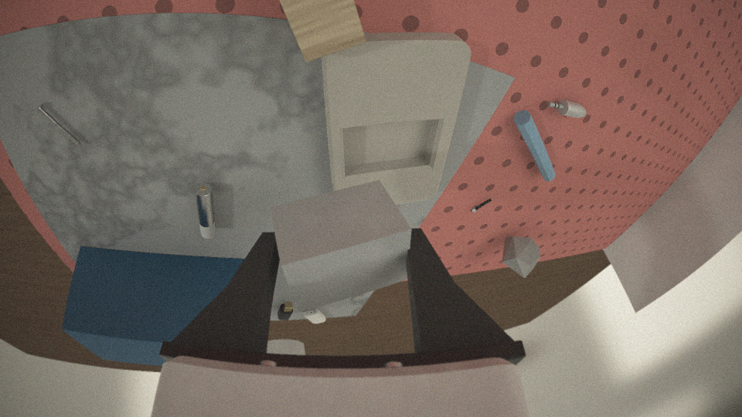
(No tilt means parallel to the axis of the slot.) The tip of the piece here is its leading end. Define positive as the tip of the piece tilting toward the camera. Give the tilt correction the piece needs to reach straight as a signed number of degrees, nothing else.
10

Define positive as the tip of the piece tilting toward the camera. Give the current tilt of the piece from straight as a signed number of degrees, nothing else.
-10

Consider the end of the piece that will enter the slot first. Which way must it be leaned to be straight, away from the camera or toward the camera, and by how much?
Toward the camera, 10°

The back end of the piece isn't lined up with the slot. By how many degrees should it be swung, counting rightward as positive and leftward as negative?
-10°

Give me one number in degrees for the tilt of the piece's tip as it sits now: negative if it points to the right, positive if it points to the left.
+10°

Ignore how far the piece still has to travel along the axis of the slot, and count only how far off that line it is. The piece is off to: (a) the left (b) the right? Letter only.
a

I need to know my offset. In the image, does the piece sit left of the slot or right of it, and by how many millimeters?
Left of it, 37.7 mm
